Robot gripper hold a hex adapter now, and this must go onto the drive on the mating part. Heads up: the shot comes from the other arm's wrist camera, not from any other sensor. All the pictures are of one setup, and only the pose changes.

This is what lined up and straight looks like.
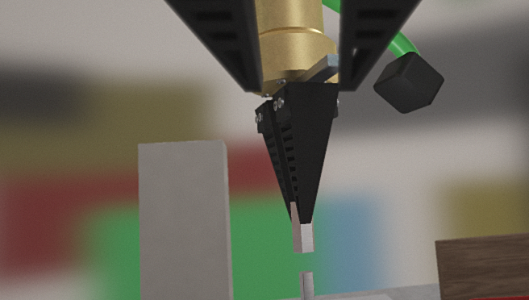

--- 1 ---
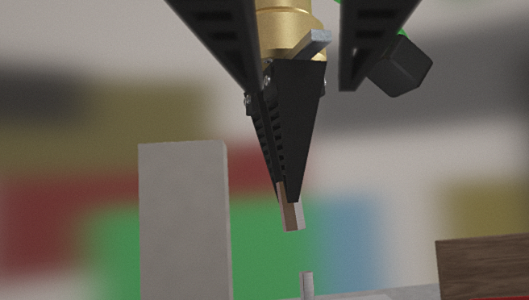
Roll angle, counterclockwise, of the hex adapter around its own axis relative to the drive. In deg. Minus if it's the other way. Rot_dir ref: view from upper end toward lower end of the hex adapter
28
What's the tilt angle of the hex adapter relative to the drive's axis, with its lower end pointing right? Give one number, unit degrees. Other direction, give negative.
6
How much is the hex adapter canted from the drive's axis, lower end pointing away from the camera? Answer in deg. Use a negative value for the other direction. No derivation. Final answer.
-3
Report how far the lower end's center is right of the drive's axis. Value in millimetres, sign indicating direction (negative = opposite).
-4.9
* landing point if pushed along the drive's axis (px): [297, 273]
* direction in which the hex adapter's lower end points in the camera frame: [0.17, 0.97, -0.17]

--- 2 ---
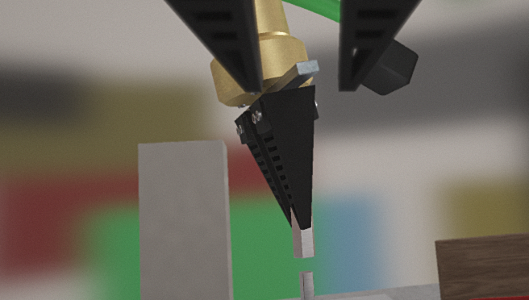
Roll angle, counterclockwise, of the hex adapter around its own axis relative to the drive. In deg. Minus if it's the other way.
0
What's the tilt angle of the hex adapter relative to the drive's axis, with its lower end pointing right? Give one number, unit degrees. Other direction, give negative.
0
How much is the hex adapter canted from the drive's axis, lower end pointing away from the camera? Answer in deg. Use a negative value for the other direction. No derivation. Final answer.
0
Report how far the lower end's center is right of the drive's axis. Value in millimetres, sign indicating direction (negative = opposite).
0.0
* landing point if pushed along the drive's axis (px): [305, 271]
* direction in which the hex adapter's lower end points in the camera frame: [0.07, 0.99, -0.13]

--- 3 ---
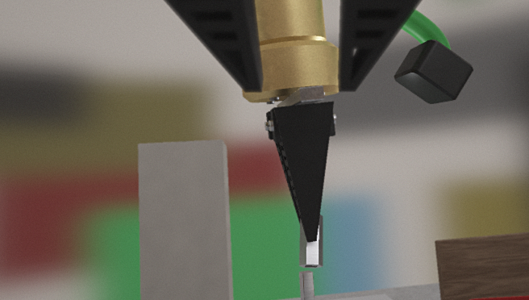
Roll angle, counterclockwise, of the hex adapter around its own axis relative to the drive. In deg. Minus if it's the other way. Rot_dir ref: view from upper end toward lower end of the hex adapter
-13
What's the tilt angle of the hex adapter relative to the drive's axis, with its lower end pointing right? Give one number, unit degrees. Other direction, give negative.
-5
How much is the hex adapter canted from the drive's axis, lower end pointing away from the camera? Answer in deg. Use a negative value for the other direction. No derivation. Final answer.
-19
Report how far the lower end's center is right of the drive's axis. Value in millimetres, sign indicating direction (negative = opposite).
3.1
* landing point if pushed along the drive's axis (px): [311, 274]
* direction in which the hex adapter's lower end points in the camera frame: [-0.02, 0.90, -0.44]

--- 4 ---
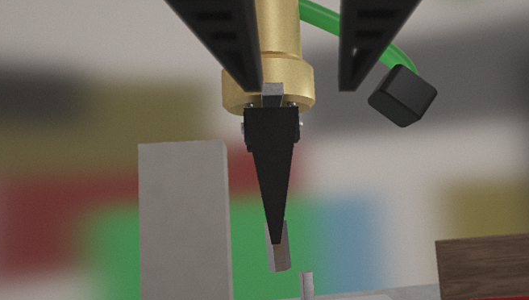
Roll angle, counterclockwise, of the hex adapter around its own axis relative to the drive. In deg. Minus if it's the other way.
-11
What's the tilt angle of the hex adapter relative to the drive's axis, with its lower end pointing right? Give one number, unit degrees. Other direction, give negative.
3
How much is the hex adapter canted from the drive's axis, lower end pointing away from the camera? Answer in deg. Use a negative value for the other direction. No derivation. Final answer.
3
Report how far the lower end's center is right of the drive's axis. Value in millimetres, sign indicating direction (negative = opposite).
-14.7
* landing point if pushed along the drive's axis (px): [280, 271]
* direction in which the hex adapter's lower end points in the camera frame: [0.11, 0.99, -0.08]

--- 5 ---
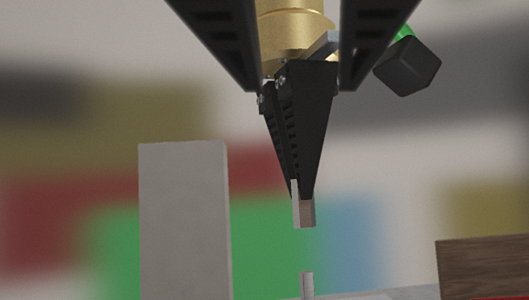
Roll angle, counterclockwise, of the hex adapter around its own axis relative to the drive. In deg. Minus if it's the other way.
-14
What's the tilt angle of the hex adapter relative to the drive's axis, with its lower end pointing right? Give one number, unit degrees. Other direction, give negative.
0
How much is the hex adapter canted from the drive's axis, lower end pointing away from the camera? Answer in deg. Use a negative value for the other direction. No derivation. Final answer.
0
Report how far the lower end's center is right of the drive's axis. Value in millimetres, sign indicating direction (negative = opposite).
1.2
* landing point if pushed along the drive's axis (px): [307, 270]
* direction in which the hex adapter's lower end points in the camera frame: [0.07, 0.99, -0.13]

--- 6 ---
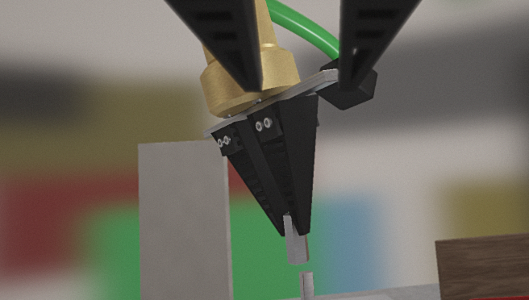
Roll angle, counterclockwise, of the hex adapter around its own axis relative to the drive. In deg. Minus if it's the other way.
-4
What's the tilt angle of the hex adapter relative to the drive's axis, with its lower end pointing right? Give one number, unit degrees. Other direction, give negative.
2
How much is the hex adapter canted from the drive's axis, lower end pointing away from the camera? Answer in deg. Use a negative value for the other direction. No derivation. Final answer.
8
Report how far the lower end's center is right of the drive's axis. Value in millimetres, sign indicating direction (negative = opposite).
-3.7
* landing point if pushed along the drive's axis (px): [299, 269]
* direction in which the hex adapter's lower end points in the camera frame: [0.10, 0.99, 0.01]

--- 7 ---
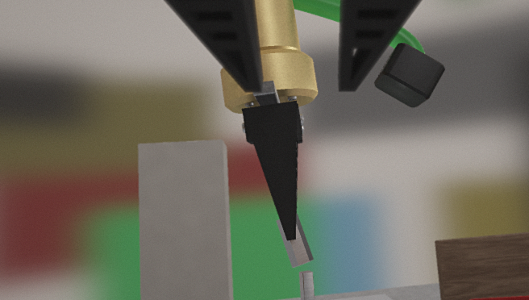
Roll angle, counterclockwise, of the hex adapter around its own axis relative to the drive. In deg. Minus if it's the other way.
-12
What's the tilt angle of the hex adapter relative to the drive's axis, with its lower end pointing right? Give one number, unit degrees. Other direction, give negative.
16
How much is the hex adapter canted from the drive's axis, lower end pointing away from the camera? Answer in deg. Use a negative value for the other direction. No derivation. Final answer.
-7
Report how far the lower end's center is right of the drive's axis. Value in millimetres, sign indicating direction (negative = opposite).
-1.3
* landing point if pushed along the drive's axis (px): [303, 270]
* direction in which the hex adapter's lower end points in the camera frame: [0.35, 0.91, -0.23]
